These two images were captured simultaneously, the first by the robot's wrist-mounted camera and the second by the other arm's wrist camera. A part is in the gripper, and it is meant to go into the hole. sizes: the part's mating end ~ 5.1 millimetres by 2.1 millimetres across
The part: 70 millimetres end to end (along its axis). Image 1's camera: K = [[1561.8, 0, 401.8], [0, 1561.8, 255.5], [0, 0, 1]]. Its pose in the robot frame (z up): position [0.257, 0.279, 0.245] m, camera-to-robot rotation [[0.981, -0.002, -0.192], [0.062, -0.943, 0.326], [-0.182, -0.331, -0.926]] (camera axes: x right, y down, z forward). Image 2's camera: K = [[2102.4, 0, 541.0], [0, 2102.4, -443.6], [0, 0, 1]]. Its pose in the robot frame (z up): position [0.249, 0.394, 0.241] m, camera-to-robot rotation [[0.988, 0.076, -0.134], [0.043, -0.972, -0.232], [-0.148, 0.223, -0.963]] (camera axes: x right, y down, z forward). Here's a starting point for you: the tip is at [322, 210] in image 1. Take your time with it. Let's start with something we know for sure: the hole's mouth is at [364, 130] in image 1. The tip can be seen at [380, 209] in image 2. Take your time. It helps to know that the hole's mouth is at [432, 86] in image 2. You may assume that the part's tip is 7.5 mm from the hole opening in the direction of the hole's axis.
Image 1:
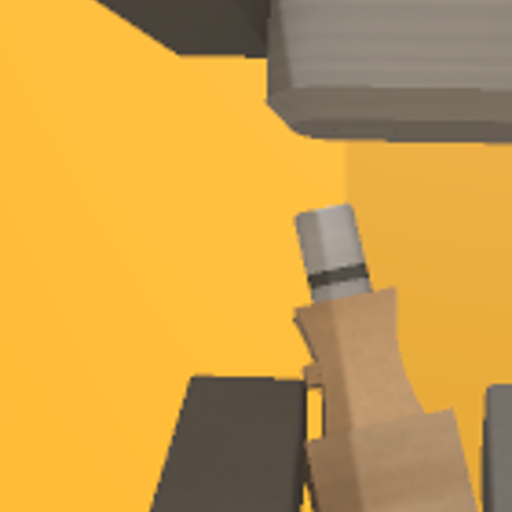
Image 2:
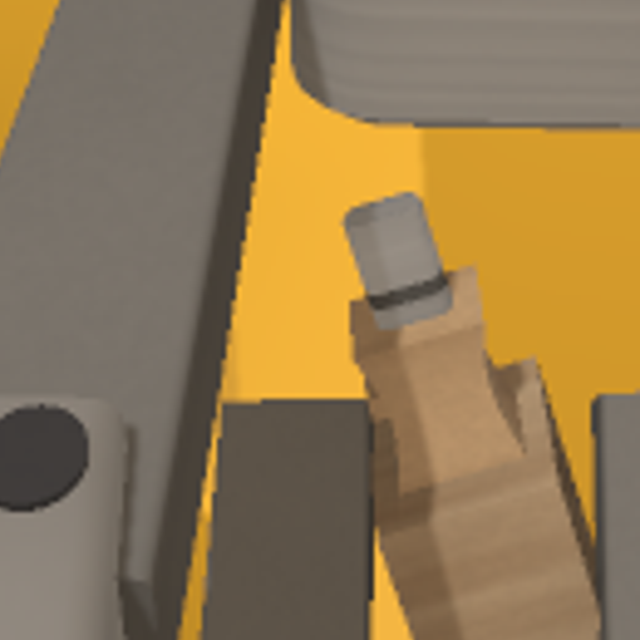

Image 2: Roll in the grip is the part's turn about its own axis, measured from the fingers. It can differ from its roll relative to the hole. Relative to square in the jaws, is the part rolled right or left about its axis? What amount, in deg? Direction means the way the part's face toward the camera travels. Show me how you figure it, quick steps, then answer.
Across its tip, its midline runs from [341, 220] to [419, 197]
Square in the fingers, that would run from [341, 218] to [420, 200]
So it's rolled about 5° right
Answer: 5° right

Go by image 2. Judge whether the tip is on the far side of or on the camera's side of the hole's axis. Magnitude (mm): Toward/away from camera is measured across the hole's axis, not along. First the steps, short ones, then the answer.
Image 2: tip at [380, 209], hole at [432, 86]
Image 1: tip at [322, 210], hole at [364, 130]
Let g be the gap along the axis, d the offset away from image 2's camera, and s the offset to the right in image 2
s ≈ -3.3 mm
In image 2 it looks 7.3 mm out along the axis: 0.8 g - 0.61 d - 0.01 s = 7.3
In image 1 it looks 6.8 mm out along the axis: 0.97 g + 0.24 d = 6.8
Solving: g = 7.5 mm, d = -2.1 mm
Answer: 2.1 mm to the camera's side

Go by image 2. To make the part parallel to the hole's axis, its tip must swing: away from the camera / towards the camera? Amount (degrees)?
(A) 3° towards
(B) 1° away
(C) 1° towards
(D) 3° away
A

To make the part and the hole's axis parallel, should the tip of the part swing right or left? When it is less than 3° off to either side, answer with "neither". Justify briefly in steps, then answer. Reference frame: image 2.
Tip at [380, 209]
30 mm back along its center line: [500, 568]
If it were straight, that would be at [386, 564]
The difference has a component of 114.0 px right
At about 14.96 px/mm, that's 114.0 / 14.96 = 7.6 mm
Its rear end leans asin(7.6 / 30) = 15° that way, so its tip points left
Answer: Right
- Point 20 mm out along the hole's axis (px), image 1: [356, 363]
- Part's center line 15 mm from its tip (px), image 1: [362, 385]
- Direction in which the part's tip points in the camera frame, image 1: [-0.23, -0.95, 0.20]
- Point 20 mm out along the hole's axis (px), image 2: [433, 338]
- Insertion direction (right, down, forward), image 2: [0.02, -0.92, -0.39]
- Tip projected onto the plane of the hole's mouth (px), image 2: [379, 109]
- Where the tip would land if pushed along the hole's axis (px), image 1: [326, 123]

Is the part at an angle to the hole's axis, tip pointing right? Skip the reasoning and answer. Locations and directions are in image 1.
No

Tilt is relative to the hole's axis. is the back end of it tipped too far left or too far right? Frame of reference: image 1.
right
